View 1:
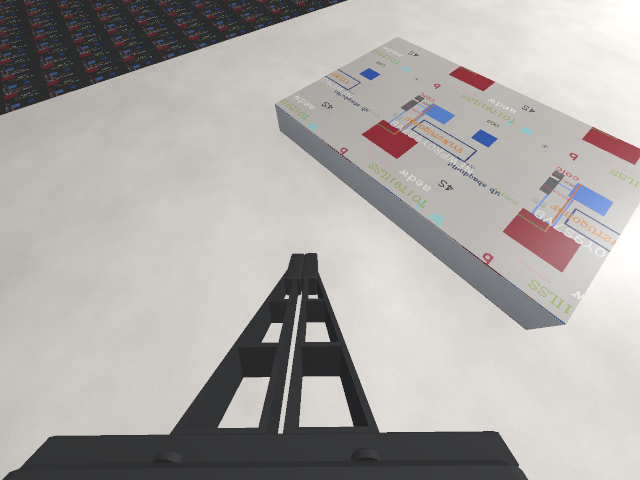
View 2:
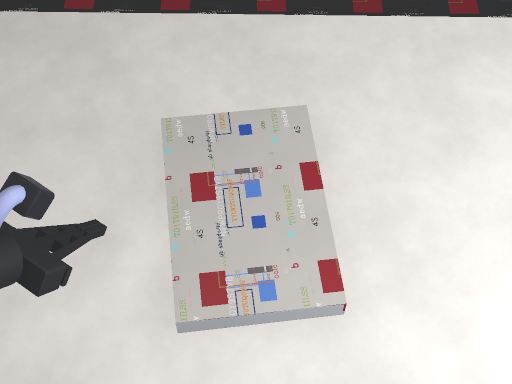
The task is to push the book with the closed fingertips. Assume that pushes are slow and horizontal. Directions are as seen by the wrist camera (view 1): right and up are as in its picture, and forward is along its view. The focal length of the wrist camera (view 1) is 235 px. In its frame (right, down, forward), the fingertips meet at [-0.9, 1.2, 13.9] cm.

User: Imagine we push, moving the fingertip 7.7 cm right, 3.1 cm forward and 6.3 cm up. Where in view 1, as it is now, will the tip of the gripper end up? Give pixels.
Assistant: [413, 169]

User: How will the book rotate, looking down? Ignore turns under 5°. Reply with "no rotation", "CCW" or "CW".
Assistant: no rotation

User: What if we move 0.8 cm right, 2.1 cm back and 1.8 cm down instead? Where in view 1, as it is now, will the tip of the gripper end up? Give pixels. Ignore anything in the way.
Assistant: [318, 299]
